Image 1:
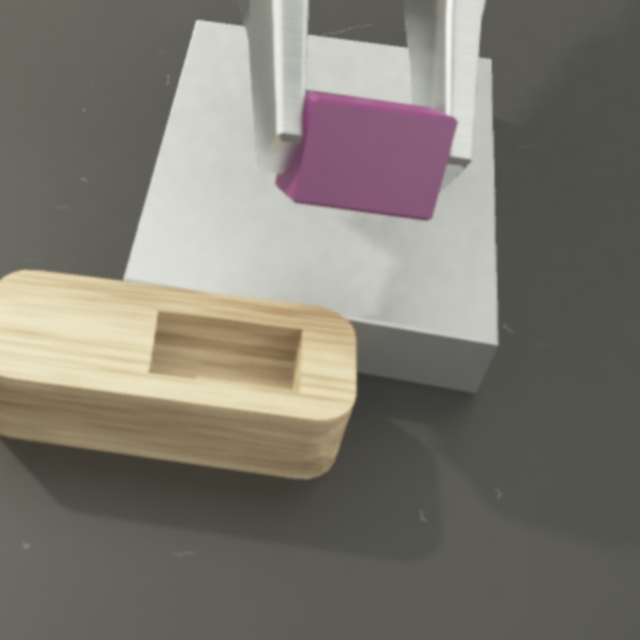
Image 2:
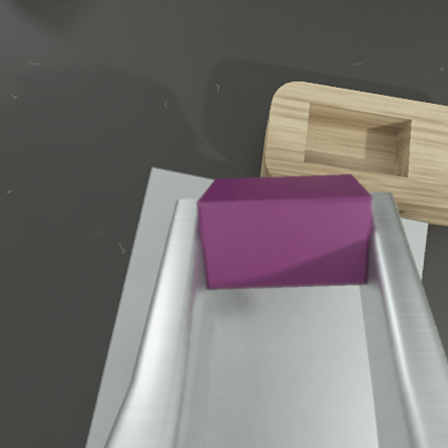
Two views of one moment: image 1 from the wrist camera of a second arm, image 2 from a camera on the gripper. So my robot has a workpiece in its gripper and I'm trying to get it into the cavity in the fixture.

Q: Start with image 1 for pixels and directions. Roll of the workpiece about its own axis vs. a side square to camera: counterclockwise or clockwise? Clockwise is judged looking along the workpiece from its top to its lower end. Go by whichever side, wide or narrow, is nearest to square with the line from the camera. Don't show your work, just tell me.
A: Counterclockwise

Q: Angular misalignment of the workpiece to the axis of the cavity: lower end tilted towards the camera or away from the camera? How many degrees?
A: 29.3 deg towards

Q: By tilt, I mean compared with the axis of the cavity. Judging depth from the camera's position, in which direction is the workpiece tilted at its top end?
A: Away from the camera's position

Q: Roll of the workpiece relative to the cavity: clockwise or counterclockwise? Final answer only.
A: Counterclockwise

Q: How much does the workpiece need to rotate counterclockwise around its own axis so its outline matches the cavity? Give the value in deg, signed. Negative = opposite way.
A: -10.1

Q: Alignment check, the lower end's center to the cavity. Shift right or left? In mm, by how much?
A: 19.9 mm left

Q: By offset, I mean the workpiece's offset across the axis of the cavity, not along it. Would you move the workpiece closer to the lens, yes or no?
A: Yes

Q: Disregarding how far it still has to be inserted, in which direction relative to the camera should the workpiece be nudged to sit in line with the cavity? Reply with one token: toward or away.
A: toward
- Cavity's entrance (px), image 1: (226, 350)
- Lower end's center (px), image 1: (350, 204)
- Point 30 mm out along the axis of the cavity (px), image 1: (244, 256)
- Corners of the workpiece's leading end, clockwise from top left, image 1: (277, 188), (402, 205), (426, 221), (294, 203)
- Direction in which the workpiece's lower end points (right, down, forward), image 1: [-0.14, 0.92, 0.36]
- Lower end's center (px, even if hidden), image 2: (284, 212)
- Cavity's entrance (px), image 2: (359, 140)
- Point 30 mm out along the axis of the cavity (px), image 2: (398, 92)
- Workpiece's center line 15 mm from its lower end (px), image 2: (285, 232)
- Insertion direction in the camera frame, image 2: [-0.12, 0.13, 0.98]
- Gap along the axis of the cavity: 21.2 mm
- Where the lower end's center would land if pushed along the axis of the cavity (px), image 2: (275, 226)
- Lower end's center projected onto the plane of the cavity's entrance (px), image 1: (332, 270)

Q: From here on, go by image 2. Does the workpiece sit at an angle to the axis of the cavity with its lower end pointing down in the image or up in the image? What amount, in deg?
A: 28.6 deg up

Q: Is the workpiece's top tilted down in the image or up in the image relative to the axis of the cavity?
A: Down

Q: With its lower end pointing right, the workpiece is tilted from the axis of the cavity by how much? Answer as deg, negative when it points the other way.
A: +6.1
